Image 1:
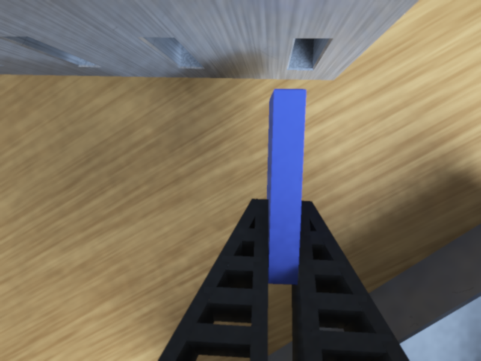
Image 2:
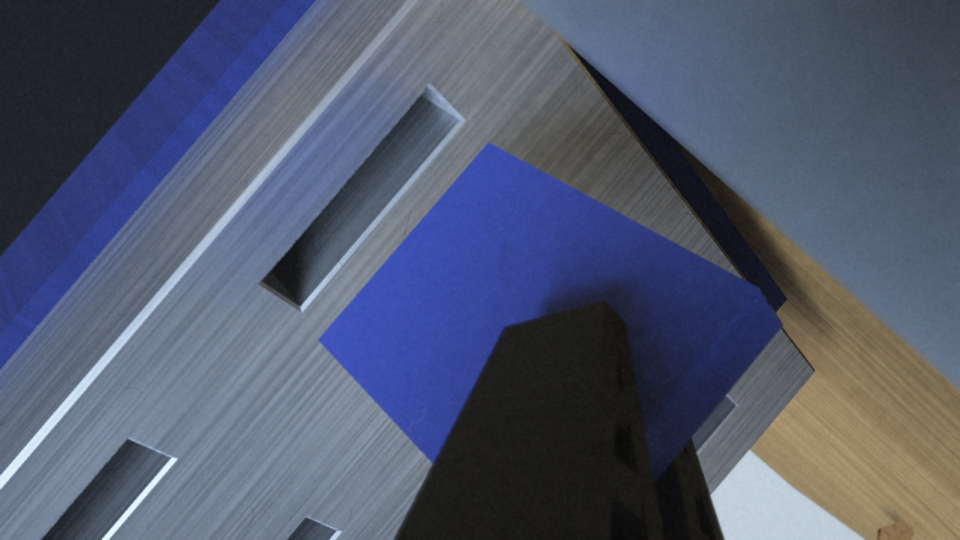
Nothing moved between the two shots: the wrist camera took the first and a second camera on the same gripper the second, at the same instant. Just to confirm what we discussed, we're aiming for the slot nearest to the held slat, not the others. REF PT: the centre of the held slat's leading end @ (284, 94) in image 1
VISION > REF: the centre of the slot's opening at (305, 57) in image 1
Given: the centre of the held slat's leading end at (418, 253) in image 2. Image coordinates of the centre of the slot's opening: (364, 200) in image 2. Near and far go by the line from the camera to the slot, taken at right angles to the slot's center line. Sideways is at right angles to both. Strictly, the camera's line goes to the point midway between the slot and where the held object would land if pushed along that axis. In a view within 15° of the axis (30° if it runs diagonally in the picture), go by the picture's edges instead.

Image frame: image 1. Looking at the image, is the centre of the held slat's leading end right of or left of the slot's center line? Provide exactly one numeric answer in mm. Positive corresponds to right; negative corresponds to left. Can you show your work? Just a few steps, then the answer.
Leading end at (284, 94), slot at (305, 57)
Gap along the axis ≈ 8.3 mm
Pushed straight in, it lands at (286, 56)
Its miss has a component of 19.2 px left
Scale that way ≈ 4.51 px/mm
Offset = 19.2 / 4.51 = 4.3 mm
Answer: -4.3

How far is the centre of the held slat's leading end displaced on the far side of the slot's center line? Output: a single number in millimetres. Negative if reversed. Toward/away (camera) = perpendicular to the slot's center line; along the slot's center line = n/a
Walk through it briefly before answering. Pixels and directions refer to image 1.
Image 1: leading end at (284, 94), slot at (305, 57)
Image 2: leading end at (418, 253), slot at (364, 200)
Let g be the gap along the axis, d the offset away from image 1's camera, and s the offset to the right in image 1
s ≈ -4.3 mm
In image 1 it looks 7.9 mm out along the axis: 0.98 g + 0.22 d + 0.01 s = 7.9
In image 2 it looks 0.5 mm across the axis (down is positive): -1.0 d + 0.08 s = 0.5
Solving: g = 8.3 mm, d = -0.8 mm
Answer: -0.8

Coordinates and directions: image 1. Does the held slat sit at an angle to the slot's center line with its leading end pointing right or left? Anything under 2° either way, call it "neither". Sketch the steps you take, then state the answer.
Leading end at (284, 94)
30 mm back along its center line: (280, 222)
If it were straight, that would be at (278, 223)
The difference has a component of 1.5 px right
At about 4.19 px/mm, that's 1.5 / 4.19 = 0.4 mm
Its tail end leans asin(0.4 / 30) = 1° that way, so its leading end points left
Answer: neither

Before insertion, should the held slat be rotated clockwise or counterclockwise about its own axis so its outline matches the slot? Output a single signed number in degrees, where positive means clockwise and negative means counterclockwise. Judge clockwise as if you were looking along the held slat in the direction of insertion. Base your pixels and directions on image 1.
-2

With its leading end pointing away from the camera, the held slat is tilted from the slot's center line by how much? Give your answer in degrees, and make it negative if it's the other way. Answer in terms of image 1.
-3

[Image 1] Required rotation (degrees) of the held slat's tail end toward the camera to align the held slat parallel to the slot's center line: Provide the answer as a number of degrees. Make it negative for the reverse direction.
3

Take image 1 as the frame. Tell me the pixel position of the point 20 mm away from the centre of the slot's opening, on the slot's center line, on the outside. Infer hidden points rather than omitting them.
(300, 146)

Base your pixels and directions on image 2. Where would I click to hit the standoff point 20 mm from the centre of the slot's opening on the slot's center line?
(453, 278)

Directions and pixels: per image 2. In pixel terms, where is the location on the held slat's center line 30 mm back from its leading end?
(590, 386)

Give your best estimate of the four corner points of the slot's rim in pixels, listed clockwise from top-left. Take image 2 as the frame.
(429, 88), (461, 121), (301, 308), (263, 283)

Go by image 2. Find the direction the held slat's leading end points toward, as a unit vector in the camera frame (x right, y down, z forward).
[-0.55, -0.40, 0.74]

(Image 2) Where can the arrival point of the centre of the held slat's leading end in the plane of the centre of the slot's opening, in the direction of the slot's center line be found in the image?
(384, 223)
